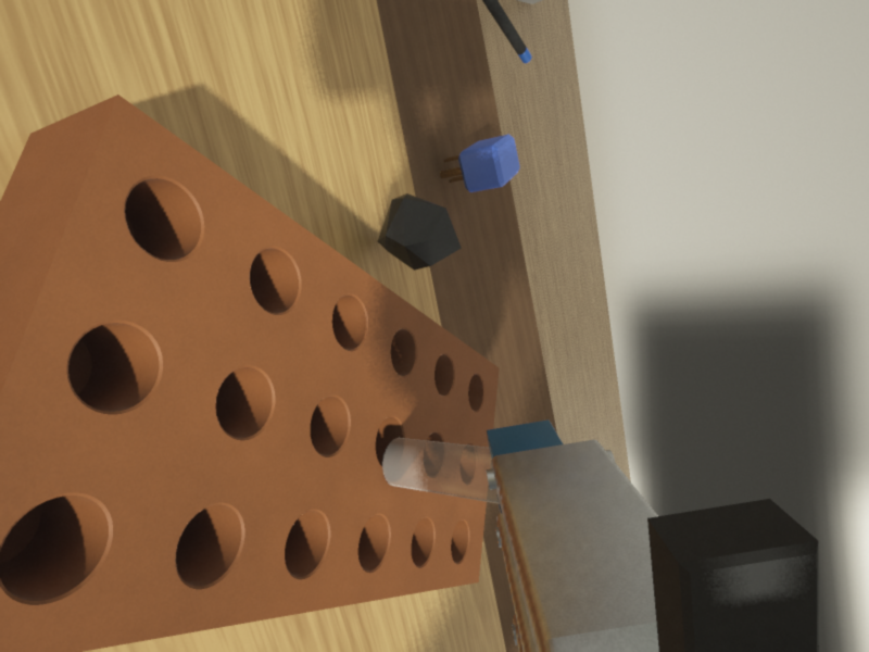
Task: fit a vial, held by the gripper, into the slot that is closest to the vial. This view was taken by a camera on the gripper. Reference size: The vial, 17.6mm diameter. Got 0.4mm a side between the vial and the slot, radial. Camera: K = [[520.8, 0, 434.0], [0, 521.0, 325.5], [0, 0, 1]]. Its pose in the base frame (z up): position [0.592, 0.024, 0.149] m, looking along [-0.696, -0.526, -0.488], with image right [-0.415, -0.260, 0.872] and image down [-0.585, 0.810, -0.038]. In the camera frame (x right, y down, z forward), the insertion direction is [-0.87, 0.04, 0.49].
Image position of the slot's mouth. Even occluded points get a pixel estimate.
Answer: (390,442)
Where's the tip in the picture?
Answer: (395,461)
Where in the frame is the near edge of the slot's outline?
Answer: (376,440)
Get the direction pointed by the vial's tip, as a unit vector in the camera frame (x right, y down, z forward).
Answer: [-0.85, 0.02, 0.53]
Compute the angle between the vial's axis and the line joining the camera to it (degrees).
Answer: 55°
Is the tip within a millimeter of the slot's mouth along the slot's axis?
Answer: Yes
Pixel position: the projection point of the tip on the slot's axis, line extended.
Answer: (391,442)
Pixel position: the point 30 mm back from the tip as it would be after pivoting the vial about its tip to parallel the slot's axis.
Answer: (467,468)
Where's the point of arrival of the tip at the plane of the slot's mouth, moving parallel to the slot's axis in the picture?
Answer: (394,461)
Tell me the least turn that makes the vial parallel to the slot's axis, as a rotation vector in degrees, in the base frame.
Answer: [2, -2, 0]
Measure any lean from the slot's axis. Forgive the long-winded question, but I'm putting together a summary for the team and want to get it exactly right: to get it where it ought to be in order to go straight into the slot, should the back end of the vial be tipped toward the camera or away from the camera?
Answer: Away
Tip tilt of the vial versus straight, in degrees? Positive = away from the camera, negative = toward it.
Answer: +2°
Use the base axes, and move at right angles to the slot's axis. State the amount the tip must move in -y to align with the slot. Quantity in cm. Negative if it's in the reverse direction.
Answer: 0.50
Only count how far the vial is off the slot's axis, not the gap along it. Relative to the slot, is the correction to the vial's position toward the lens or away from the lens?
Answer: Toward the lens
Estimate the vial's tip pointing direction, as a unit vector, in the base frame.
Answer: [-0.03, -0.04, -1.00]
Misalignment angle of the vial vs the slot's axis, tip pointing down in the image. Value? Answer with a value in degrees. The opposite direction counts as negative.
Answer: -1
